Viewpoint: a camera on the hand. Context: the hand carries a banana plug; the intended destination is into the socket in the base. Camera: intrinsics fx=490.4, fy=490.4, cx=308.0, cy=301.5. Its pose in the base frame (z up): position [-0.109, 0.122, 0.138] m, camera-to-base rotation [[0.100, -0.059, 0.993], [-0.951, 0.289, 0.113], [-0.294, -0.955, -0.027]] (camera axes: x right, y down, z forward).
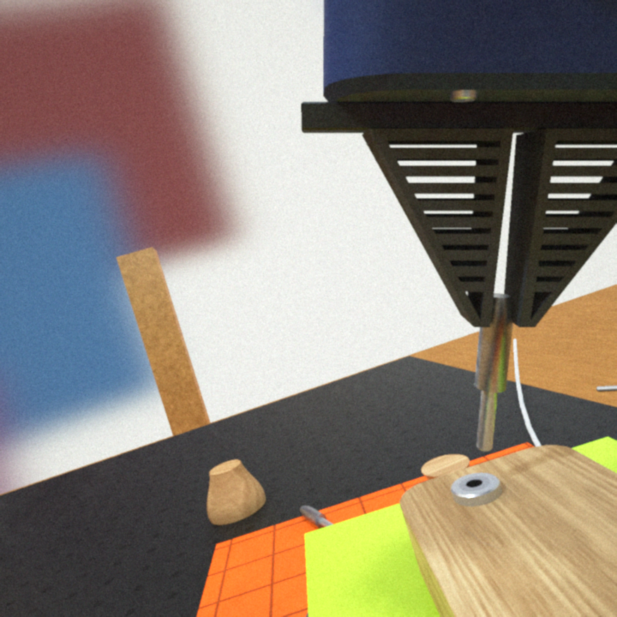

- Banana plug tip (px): (483, 448)
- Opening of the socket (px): (474, 483)
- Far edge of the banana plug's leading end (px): (483, 445)
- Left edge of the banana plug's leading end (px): (478, 448)
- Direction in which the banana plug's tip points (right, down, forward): [0.00, 0.97, 0.25]
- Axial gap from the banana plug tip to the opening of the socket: 0.0081 m
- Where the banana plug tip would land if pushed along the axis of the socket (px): (492, 477)
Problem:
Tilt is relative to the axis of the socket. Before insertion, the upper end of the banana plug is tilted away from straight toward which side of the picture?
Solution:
Right
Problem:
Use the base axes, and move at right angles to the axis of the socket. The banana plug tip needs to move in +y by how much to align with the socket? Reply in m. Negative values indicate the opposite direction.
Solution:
+0.0052
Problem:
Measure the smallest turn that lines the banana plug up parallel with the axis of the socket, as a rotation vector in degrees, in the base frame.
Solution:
[-18, 11, 0]
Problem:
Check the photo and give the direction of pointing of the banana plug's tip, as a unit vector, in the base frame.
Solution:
[0.19, 0.31, -0.93]
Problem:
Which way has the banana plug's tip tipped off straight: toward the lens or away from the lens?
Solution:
Away from the lens, by 9.1°.
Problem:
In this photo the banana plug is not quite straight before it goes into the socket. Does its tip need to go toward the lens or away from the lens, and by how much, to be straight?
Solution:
Toward the lens, 9.1°
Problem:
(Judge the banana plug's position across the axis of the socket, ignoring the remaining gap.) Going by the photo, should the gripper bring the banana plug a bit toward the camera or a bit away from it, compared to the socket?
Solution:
A bit toward the camera, 1.6 mm.
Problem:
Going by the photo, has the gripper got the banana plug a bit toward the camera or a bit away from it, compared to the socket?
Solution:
A bit away from the camera, 1.6 mm.
